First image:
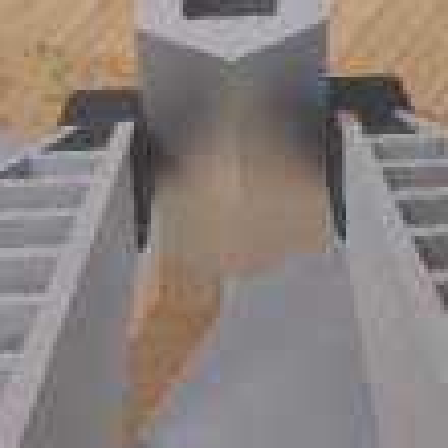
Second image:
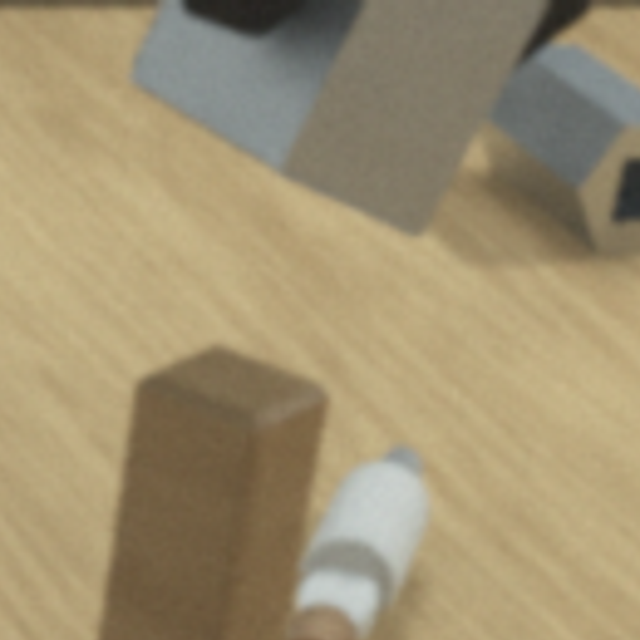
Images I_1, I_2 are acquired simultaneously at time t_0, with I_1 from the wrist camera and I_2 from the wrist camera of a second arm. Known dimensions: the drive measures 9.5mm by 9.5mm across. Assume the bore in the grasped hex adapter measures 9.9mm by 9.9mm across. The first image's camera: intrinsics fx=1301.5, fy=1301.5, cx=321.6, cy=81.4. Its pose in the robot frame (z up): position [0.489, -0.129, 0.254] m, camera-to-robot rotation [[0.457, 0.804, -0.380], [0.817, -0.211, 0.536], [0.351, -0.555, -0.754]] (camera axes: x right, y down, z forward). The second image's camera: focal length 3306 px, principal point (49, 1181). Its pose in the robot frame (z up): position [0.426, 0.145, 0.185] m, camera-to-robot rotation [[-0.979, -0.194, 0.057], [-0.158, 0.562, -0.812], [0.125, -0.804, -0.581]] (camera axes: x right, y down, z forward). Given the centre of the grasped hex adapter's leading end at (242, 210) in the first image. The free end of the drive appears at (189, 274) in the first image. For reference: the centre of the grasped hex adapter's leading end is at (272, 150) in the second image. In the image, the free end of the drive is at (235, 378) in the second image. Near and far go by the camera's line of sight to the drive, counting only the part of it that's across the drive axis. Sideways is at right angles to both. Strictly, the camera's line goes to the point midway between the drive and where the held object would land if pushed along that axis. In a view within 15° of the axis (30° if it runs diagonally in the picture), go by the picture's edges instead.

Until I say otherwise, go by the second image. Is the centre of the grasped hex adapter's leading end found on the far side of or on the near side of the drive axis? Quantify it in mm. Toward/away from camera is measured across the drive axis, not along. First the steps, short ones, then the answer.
The second image: bottom at (272, 150), drive at (235, 378)
The first image: bottom at (242, 210), drive at (189, 274)
Let g be the gap along the axis, d the offset away from the second image's camera, and s the offset to the right in the second image
s ≈ 0.0 mm
In the second image it looks 13.6 mm out along the axis: 0.93 g + 0.37 d = 13.6
In the first image it looks 9.9 mm out along the axis: 0.51 g - 0.72 d + 0.47 s = 9.9
Solving: g = 15.7 mm, d = -2.6 mm
Answer: Near side, 2.6 mm
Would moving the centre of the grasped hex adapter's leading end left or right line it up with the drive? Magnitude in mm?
0.0 mm
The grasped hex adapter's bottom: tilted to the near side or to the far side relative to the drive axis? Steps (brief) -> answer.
If it were straight, the grasped hex adapter would be seen about 72° from end-on
It's seen about 85° from end-on
Its top leans 85 - 72 = 13° to the far side, so its bottom points to the near side
Answer: Near side
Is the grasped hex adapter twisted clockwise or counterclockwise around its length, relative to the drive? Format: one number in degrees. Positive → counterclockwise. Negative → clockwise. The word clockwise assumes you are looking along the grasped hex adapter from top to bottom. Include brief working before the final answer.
Across its bottom, its midline runs from (138, 69) to (410, 234)
Matched to the drive, that would run from (138, 69) to (410, 234)
So it's rolled about 0°
Answer: 0
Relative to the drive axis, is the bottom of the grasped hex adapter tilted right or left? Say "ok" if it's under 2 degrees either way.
Left
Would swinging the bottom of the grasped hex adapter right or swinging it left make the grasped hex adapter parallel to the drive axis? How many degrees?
Right, 18 degrees
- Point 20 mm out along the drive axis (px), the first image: (235, 199)
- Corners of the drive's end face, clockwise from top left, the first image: (160, 242), (218, 250), (218, 305), (158, 298)
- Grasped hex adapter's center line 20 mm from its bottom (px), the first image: (235, 95)
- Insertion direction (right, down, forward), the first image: [-0.35, 0.56, 0.75]
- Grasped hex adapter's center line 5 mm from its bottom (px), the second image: (312, 73)
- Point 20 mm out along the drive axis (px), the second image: (287, 66)
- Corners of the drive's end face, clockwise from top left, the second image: (148, 373), (217, 343), (320, 383), (253, 415)
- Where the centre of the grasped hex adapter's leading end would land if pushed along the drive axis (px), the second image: (231, 394)
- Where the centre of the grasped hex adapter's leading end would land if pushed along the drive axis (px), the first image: (206, 267)
